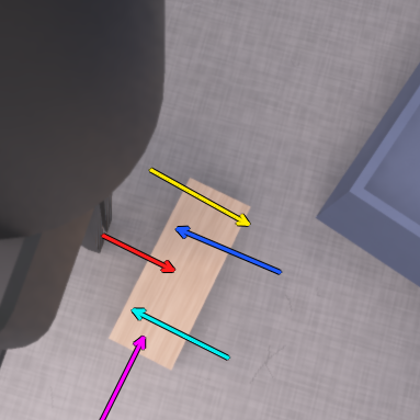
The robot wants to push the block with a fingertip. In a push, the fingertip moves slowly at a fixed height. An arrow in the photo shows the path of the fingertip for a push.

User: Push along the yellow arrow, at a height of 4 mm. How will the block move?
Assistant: It slides, and turns clockwise by about 40° (seen from above).
